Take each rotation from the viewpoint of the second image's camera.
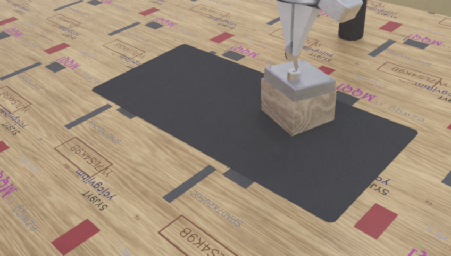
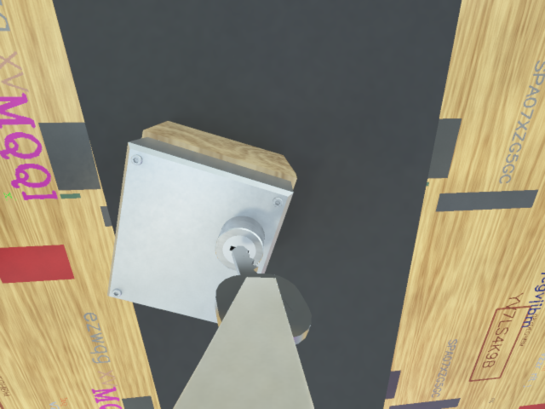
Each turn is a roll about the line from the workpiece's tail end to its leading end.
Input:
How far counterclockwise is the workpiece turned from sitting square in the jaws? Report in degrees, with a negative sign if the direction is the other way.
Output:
-8
